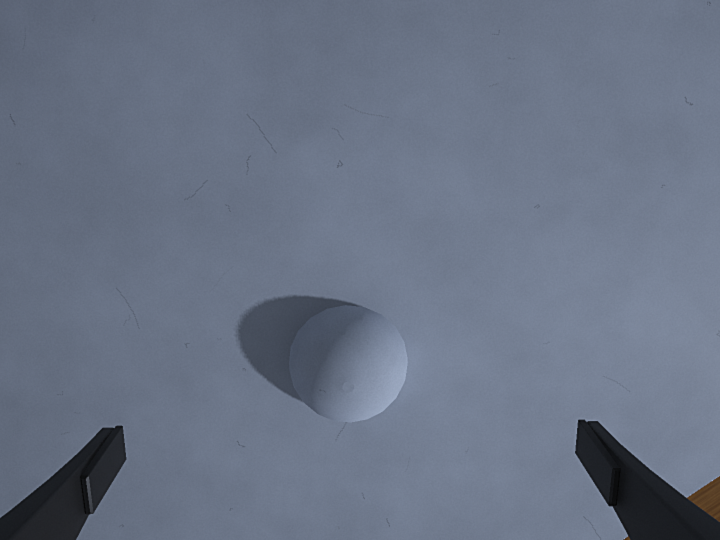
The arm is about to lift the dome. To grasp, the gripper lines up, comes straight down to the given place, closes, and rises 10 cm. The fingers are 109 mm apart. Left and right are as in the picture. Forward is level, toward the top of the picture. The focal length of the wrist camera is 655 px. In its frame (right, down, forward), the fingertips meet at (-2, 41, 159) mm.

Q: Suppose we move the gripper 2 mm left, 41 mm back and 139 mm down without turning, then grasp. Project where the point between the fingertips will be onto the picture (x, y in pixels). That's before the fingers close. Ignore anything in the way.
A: (346, 367)

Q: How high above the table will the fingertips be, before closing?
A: 18 mm

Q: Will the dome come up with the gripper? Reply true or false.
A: false
